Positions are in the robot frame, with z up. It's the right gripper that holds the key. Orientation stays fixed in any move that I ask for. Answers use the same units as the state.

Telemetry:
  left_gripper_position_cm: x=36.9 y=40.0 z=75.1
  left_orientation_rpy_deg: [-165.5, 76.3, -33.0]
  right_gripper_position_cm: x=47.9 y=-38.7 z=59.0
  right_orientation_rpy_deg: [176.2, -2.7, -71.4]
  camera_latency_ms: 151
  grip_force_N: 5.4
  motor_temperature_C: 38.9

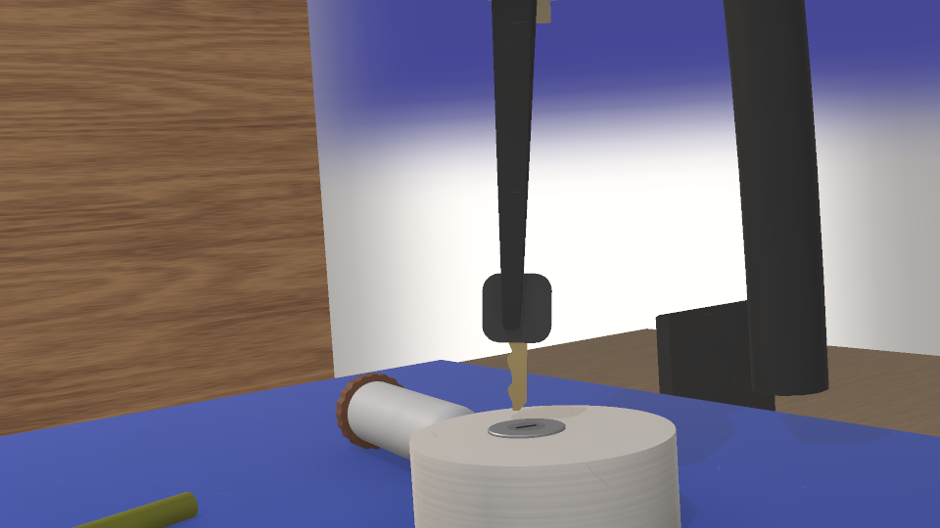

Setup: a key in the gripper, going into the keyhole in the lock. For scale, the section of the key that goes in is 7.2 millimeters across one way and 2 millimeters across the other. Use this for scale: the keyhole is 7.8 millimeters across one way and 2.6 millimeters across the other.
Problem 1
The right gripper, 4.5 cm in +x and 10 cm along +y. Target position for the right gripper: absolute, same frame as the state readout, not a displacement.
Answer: x=52.4 y=-28.7 z=59.0
